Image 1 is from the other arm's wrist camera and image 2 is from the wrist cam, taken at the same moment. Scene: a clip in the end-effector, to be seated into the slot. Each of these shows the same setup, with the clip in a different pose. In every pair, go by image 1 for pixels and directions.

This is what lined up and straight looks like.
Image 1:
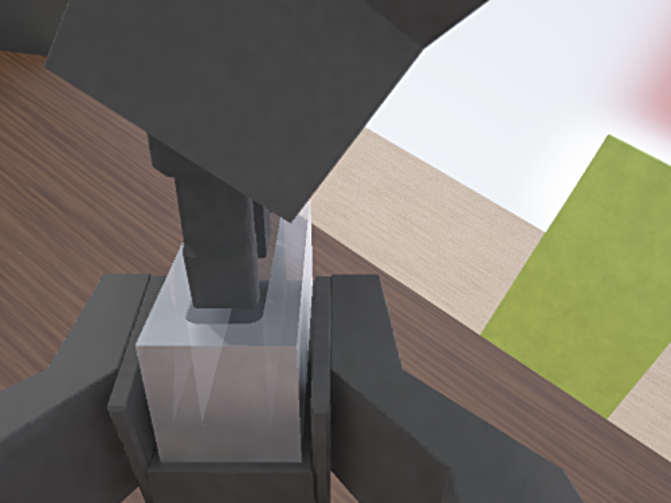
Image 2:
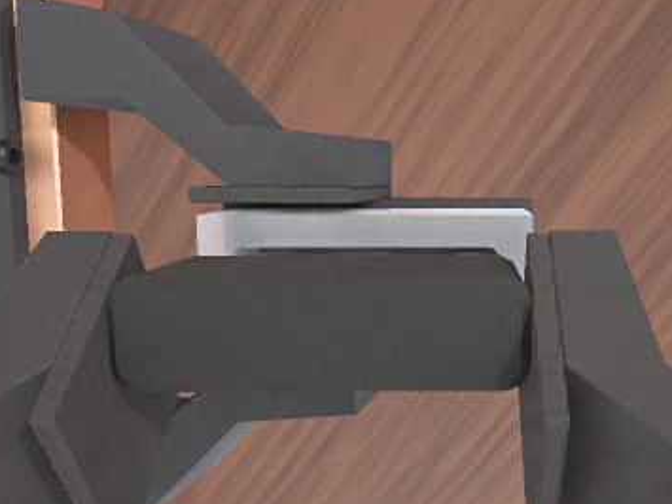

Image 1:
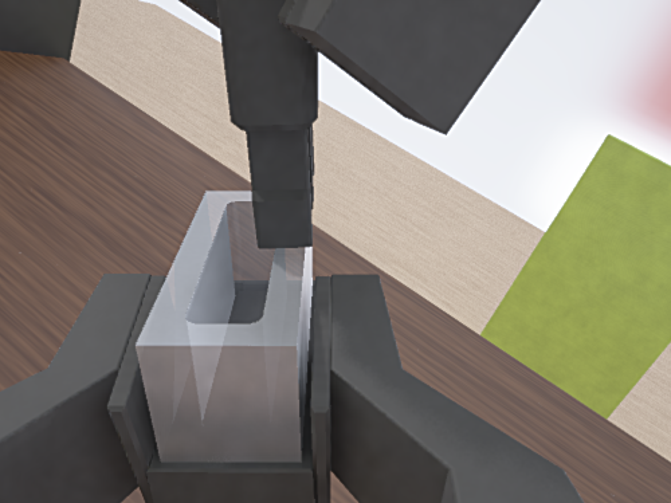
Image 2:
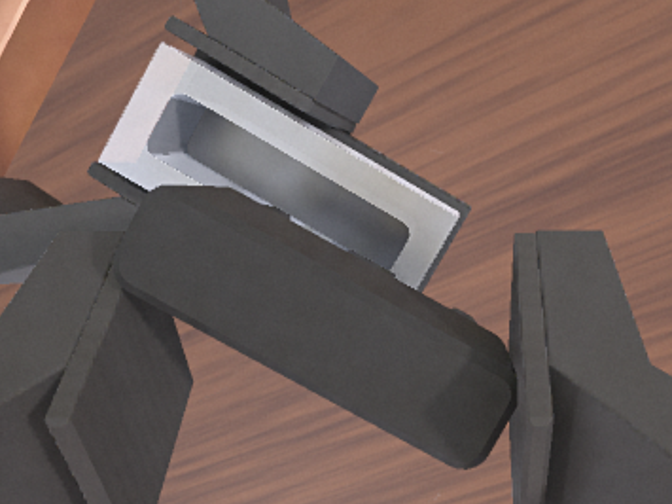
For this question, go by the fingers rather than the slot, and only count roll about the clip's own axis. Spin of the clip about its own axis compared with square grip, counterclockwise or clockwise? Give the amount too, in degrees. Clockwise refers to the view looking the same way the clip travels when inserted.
29.5° clockwise
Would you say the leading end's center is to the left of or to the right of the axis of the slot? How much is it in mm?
7.7 mm right
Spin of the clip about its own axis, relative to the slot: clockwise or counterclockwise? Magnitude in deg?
1.1° counterclockwise

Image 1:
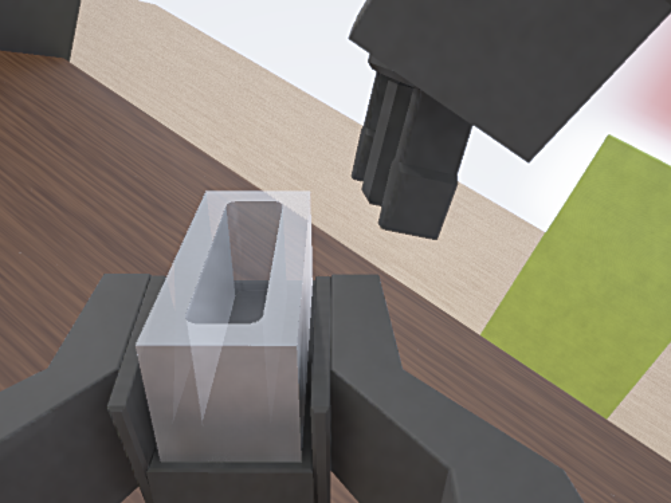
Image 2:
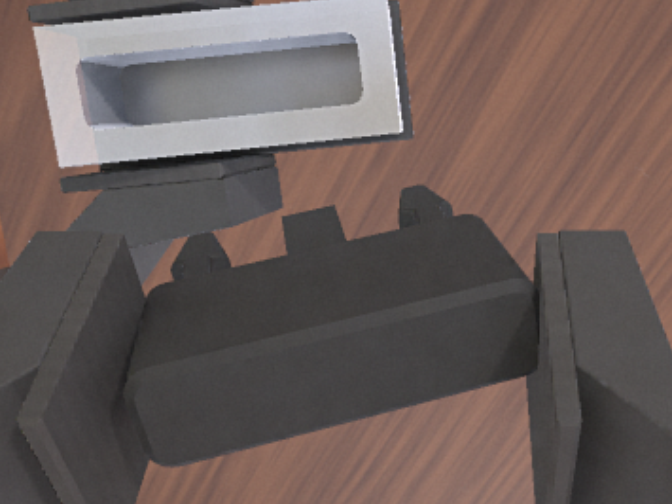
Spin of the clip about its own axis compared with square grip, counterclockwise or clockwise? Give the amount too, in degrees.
8.9° counterclockwise
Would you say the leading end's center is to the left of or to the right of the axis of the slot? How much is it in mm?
21.6 mm right
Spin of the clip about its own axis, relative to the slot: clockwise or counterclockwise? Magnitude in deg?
5.1° counterclockwise

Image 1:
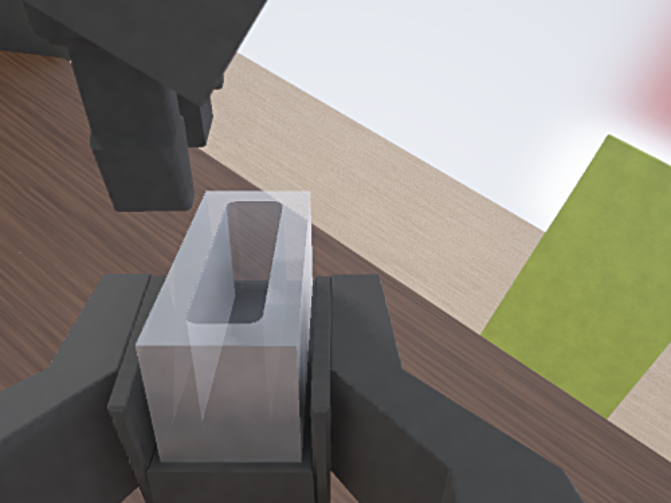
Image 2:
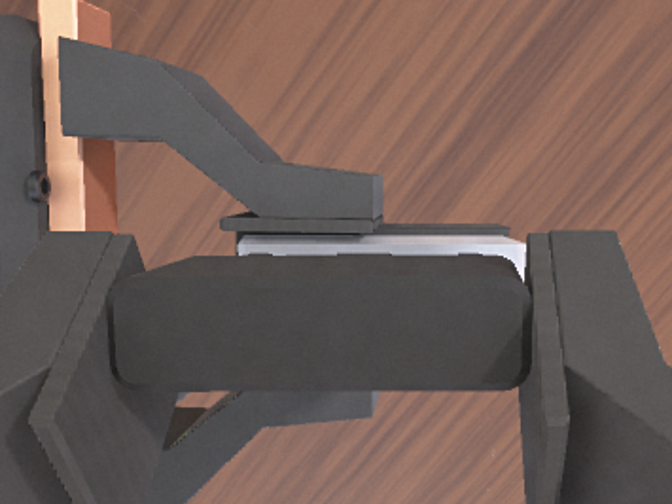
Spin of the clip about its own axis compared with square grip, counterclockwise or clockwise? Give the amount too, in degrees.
0.0°
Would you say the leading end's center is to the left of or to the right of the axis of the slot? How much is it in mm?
6.4 mm left
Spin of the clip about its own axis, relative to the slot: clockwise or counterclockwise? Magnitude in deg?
1.1° counterclockwise

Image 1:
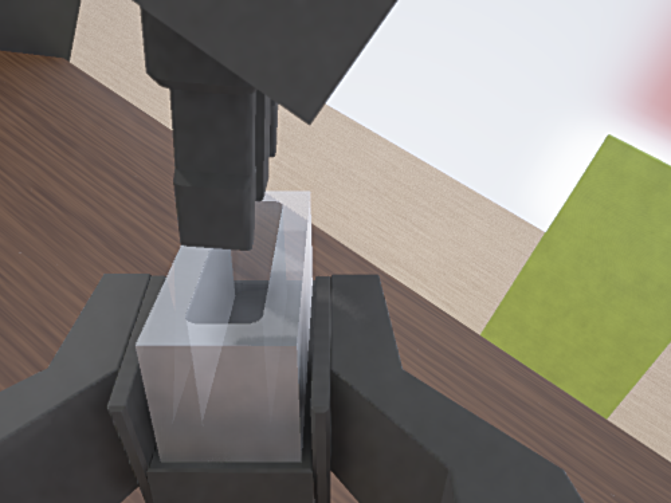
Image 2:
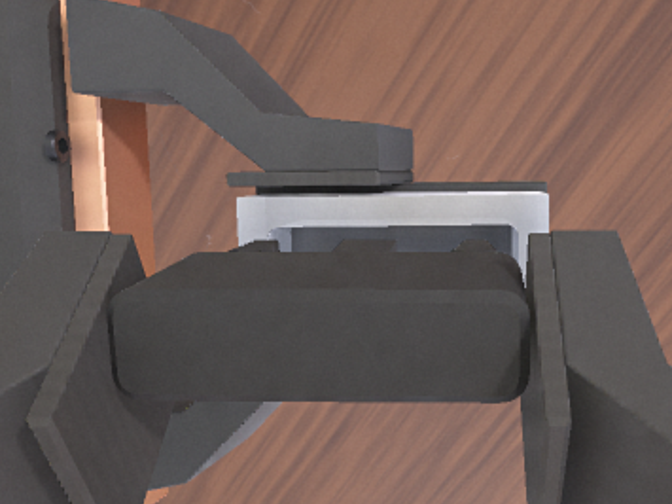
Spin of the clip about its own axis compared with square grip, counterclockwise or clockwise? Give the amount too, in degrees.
0.1° counterclockwise
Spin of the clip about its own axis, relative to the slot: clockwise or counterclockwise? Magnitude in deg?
0.5° clockwise

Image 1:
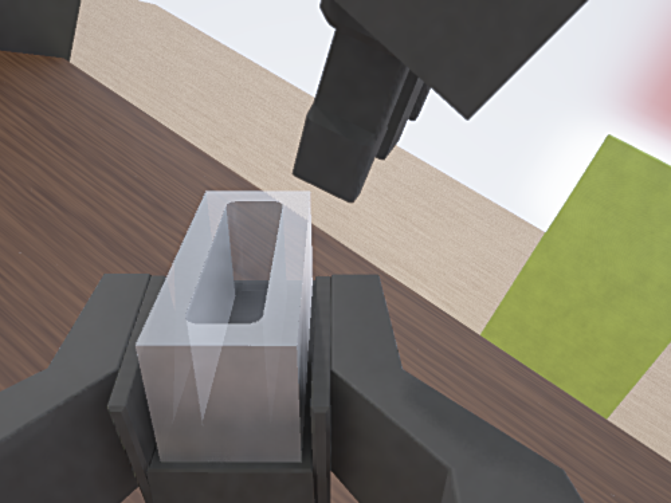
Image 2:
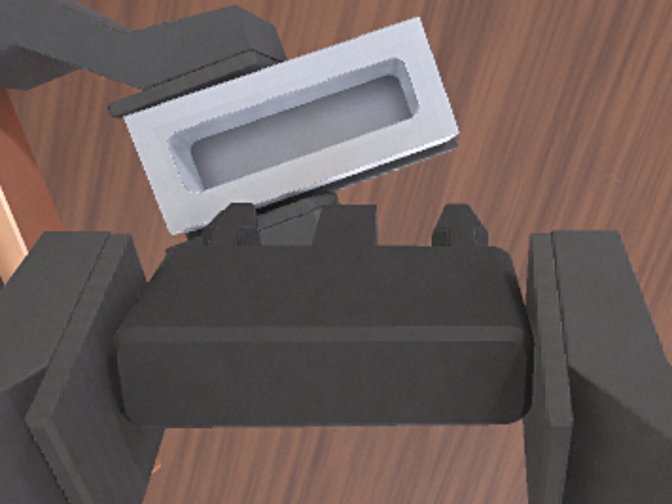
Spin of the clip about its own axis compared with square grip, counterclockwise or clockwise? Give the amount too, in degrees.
1.6° clockwise
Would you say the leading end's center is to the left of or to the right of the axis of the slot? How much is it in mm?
17.1 mm right
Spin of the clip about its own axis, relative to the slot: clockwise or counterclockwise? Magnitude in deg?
19.4° clockwise
